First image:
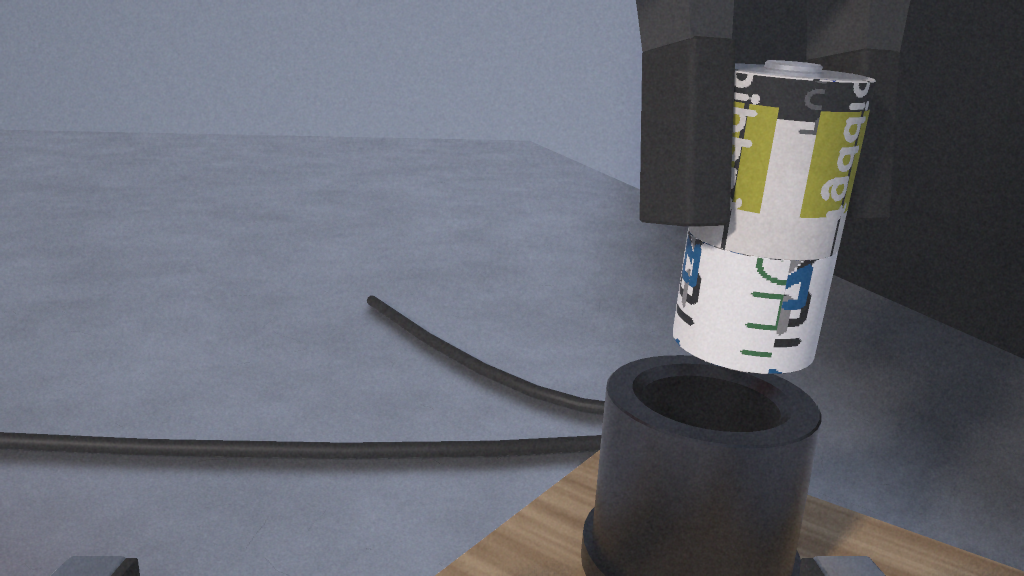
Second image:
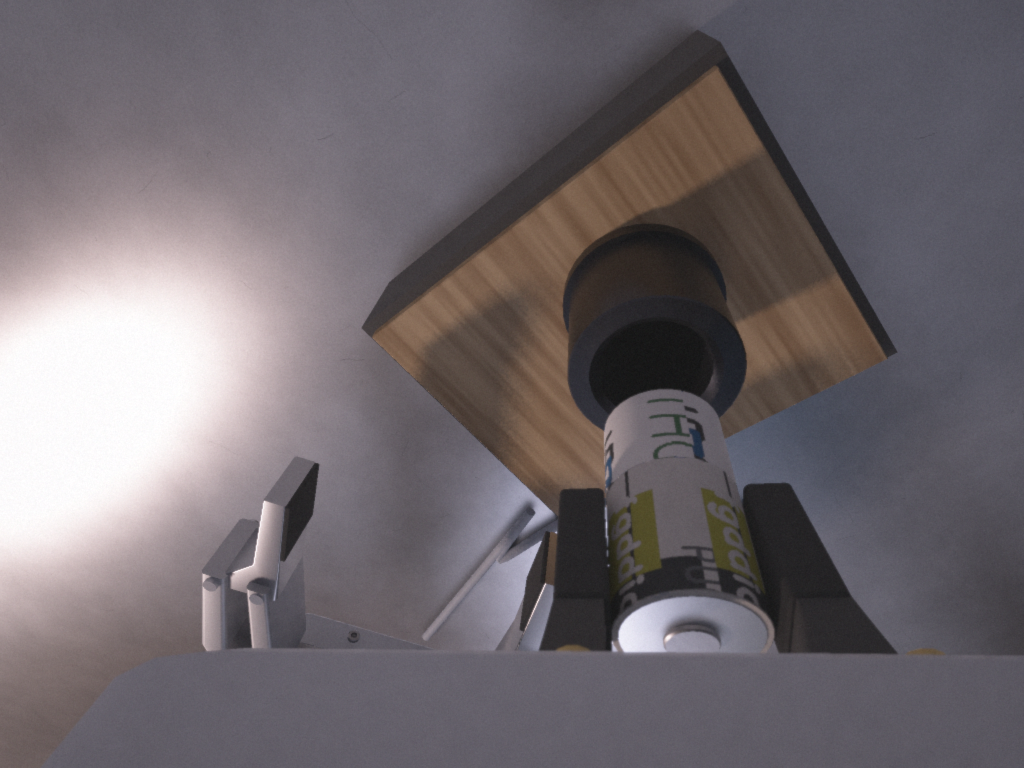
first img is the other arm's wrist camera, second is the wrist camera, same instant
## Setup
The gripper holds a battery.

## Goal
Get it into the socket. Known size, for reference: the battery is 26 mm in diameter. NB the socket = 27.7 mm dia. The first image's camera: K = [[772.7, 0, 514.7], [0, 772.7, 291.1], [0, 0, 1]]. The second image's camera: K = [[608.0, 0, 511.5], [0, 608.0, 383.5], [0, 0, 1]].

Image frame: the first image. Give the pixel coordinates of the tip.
(741,344)
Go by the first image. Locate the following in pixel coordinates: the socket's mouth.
(711,394)
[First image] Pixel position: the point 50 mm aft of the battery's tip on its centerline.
(792,70)
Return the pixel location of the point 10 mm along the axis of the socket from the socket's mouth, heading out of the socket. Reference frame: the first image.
(717,348)
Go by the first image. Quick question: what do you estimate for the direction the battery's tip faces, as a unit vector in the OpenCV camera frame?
[-0.06, 0.93, 0.35]
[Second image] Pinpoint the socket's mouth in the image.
(655,375)
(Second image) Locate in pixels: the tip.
(661,433)
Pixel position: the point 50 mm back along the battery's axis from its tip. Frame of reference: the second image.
(691,638)
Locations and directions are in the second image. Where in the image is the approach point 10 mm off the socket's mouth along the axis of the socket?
(659,399)
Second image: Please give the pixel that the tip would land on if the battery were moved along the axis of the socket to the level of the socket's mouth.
(655,398)
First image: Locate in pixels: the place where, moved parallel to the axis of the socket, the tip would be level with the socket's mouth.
(731,409)
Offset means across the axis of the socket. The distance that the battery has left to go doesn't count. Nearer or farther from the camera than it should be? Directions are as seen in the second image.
farther
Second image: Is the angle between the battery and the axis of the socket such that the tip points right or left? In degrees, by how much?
Right, 1°
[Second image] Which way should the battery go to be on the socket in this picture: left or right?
right
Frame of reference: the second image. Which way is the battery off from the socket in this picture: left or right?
left
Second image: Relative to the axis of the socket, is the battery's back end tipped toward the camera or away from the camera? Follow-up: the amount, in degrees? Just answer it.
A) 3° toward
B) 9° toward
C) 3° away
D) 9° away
C
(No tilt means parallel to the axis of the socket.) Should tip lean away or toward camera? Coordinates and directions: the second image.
away
